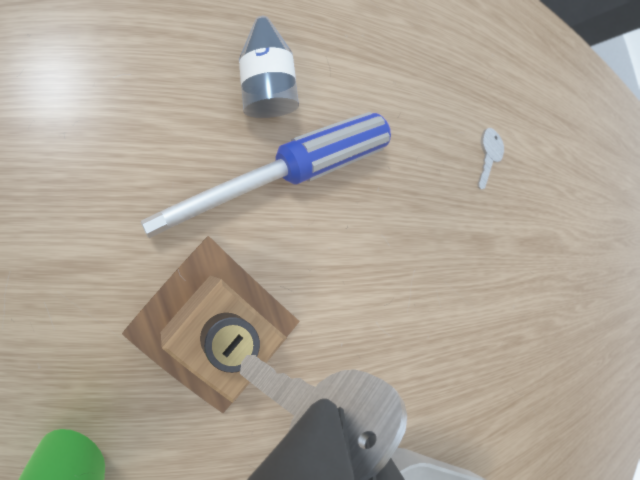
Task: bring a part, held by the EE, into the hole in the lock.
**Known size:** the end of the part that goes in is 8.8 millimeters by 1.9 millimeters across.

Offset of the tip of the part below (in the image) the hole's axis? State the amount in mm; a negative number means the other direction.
0.0

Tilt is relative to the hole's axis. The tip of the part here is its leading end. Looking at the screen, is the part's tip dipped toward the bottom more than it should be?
No

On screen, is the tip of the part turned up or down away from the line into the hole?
up

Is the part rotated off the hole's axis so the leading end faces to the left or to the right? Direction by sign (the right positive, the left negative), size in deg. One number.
-14.5

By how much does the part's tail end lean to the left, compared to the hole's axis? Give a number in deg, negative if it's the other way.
-14.5

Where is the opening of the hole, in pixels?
(232, 345)

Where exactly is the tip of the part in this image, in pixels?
(246, 360)

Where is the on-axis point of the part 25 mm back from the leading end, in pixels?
(295, 394)

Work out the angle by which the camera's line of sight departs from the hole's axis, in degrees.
17.8

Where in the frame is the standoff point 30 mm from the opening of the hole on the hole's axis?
(256, 370)

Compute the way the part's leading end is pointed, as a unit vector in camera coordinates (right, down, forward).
[-0.64, -0.09, 0.76]

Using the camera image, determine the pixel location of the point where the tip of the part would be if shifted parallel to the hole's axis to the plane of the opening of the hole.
(232, 345)
